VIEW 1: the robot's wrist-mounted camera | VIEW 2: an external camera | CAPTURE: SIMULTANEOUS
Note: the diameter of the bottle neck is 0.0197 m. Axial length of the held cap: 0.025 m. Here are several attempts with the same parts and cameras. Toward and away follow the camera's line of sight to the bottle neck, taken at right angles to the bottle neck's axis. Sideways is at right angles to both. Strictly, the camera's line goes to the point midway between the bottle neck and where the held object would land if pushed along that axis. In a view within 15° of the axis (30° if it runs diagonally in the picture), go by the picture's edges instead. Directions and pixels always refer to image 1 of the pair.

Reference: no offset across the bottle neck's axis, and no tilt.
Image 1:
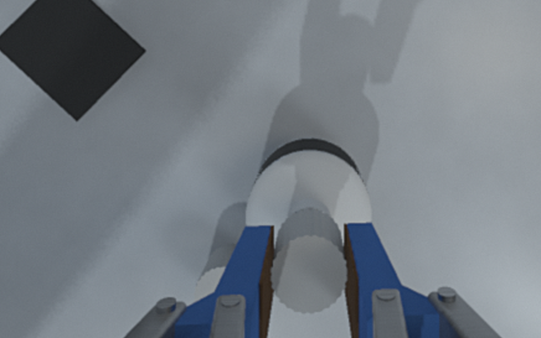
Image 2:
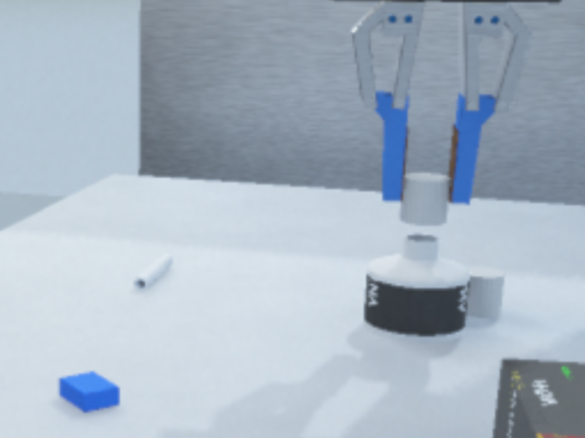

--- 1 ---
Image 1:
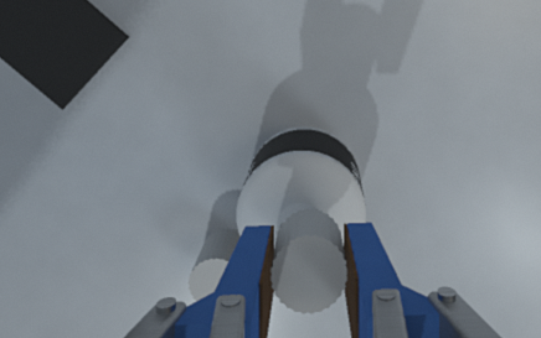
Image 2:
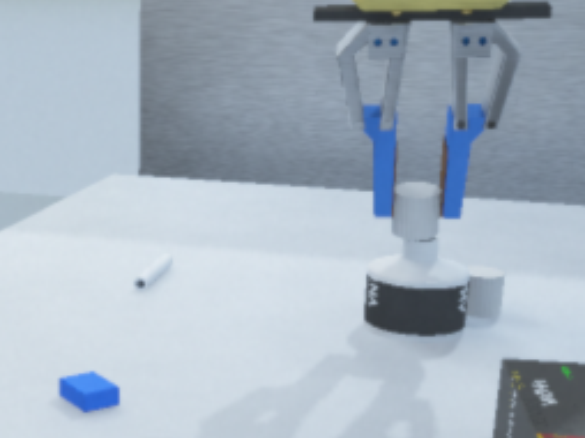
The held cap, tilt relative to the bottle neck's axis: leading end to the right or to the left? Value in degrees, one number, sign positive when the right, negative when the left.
-1
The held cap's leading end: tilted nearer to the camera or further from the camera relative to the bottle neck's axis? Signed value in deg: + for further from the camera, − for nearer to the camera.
9
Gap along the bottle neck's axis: 4 mm

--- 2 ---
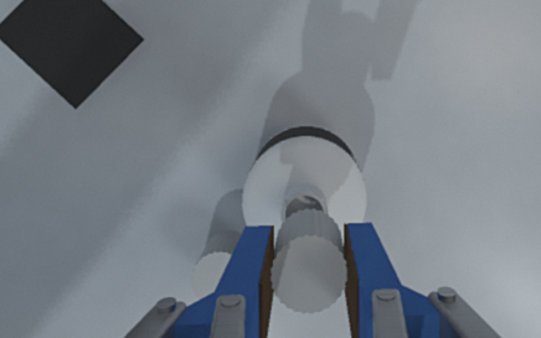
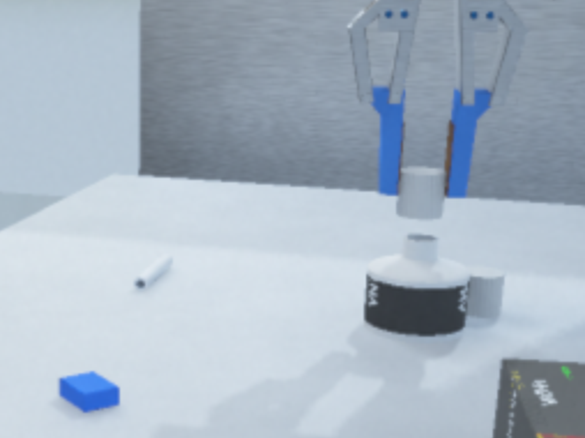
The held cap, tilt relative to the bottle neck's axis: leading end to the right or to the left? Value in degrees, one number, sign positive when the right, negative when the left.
0
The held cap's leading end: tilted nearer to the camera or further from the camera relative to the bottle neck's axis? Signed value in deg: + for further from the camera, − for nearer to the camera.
0
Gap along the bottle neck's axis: 12 mm

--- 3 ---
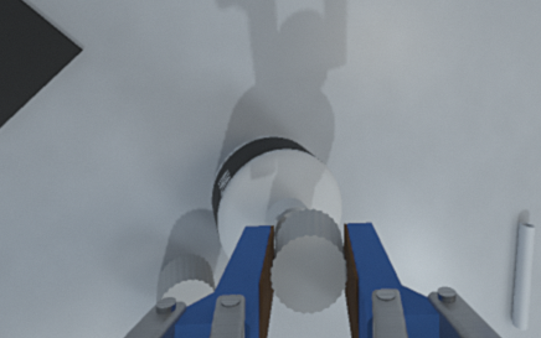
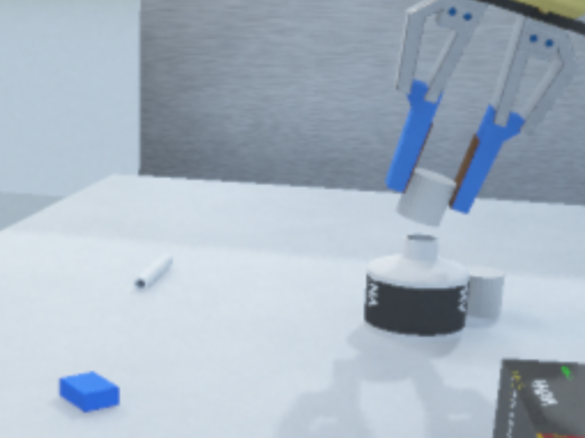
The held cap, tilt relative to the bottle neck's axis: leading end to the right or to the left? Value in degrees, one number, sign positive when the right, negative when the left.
17
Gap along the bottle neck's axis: 11 mm

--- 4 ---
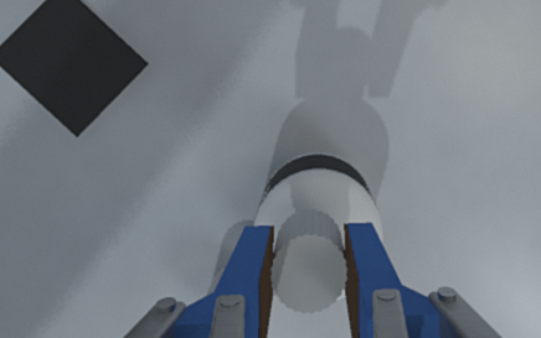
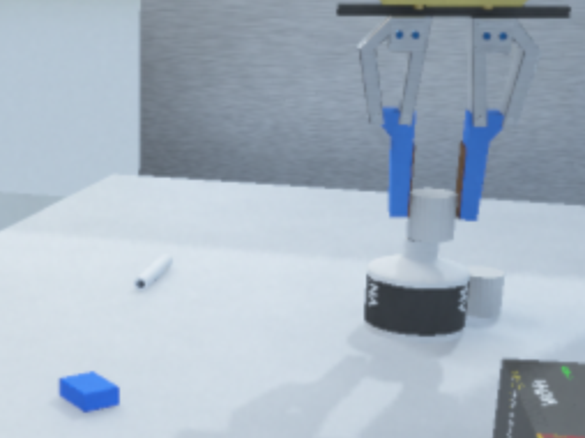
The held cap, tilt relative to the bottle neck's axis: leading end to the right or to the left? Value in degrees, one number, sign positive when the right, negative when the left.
0
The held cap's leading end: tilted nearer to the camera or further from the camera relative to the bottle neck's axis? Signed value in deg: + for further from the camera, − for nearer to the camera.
1
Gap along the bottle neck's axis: 2 mm

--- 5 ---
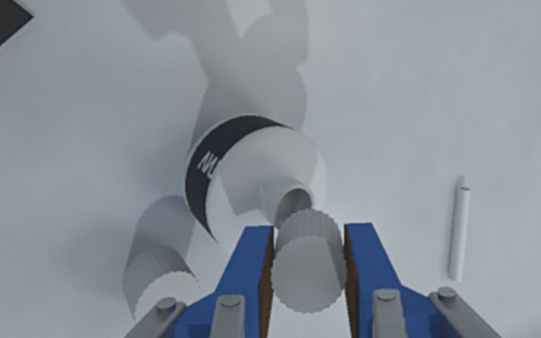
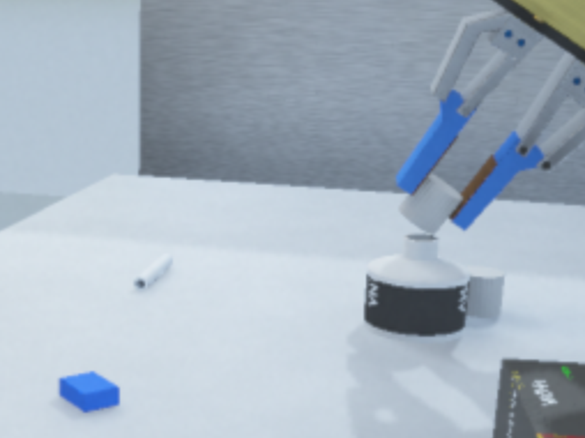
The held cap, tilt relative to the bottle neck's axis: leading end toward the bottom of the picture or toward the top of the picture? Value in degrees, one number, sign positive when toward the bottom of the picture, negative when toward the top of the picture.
-18
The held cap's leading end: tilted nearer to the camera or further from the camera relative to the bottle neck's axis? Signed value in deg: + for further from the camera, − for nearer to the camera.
27
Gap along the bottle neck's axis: 7 mm
